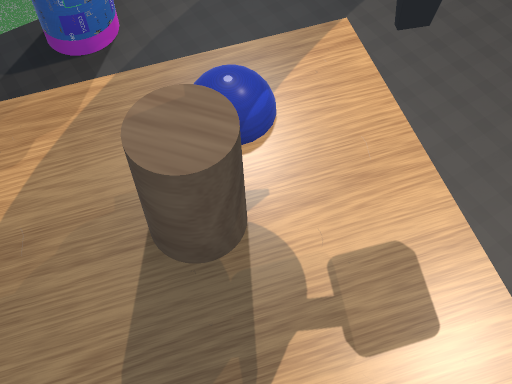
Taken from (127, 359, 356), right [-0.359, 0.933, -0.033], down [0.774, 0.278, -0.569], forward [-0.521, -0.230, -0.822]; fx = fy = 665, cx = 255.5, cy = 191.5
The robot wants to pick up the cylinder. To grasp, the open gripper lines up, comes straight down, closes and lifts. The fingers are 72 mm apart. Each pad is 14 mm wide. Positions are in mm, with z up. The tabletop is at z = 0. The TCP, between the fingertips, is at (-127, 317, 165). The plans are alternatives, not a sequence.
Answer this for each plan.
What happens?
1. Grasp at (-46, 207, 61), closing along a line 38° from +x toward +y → It slips out as the fingers close.
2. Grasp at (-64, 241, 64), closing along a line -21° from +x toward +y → It's held firmly, and lifts cleanly.
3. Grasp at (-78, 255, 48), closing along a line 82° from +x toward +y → A finger hits the cylinder on the way in.
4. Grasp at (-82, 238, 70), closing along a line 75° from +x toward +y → It's held firmly, and lifts cleanly.
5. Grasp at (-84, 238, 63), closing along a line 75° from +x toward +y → It's held firmly, and lifts cleanly.
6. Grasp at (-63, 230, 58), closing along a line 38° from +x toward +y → It's held firmly, and lifts cleanly.
